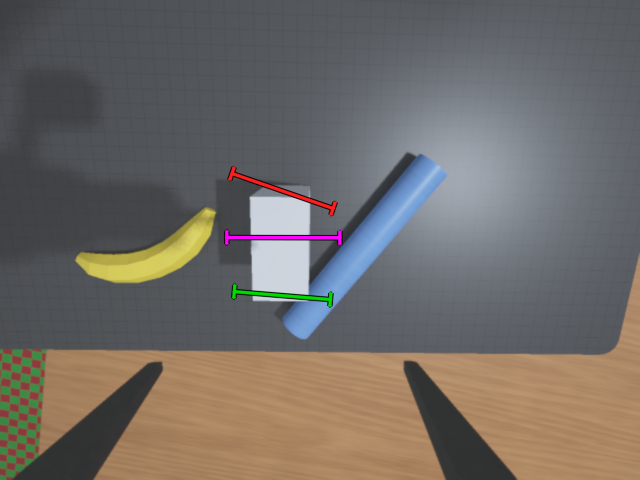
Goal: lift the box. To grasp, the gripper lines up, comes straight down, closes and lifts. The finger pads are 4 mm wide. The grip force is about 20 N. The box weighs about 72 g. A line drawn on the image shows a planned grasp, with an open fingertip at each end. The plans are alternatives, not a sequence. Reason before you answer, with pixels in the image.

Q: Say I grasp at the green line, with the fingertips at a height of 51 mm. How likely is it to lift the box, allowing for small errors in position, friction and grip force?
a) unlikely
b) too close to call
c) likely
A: Open fingertips: (234, 291) and (330, 299)
Way in: clear.
Between the pads: nothing. They close 8 mm to the side of it.
Answer: a

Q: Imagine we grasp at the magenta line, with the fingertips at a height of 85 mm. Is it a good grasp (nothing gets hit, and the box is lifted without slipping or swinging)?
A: Open fingertips: (226, 237) and (339, 237)
Way in: clear.
The fingers overlap it by 5 mm from their tips.
Width at the pads: 40 mm
Once gripped, the pads press on it head-on.
Weight: about 72 g
Center of mass: (284, 236), 9 mm horizontally from the middle of where it's gripped
The pads can hold that.
Answer: Yes.
